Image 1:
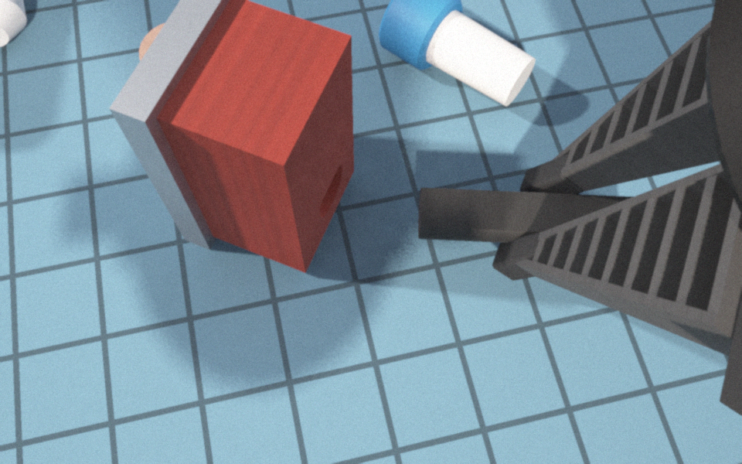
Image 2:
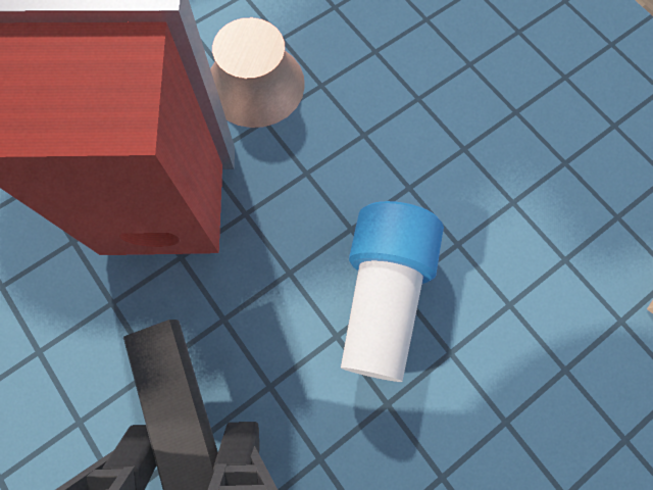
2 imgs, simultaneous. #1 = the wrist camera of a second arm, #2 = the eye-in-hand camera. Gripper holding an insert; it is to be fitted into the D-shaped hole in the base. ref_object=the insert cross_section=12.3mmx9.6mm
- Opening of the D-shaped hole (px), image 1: (331, 191)
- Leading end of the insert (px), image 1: (419, 213)
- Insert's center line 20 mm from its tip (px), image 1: (504, 216)
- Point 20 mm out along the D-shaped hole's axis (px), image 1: (408, 220)
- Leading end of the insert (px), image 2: (151, 329)
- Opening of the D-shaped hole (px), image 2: (150, 238)
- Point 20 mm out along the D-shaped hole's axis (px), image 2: (143, 322)
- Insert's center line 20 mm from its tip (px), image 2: (176, 418)
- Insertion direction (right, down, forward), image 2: [-0.03, -0.95, 0.30]
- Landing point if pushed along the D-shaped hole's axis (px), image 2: (159, 237)
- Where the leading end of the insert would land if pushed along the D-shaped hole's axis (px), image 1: (335, 181)
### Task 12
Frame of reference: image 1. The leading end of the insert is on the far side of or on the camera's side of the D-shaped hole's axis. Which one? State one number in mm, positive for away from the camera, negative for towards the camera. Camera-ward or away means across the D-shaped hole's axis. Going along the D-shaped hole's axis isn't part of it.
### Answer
0.1
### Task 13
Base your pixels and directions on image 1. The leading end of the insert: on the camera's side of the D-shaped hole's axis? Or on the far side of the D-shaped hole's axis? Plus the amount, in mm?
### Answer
0.1 mm to the far side
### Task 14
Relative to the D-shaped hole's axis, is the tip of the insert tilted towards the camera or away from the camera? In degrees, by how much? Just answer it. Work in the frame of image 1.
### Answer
8° towards
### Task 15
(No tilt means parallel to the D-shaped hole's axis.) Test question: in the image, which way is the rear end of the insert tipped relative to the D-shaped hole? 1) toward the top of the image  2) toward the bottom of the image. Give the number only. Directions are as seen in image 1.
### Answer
1
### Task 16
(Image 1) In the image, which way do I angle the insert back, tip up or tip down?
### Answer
Tip up
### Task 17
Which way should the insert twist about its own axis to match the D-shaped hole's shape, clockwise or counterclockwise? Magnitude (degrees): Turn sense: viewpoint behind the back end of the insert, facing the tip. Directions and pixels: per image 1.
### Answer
0°
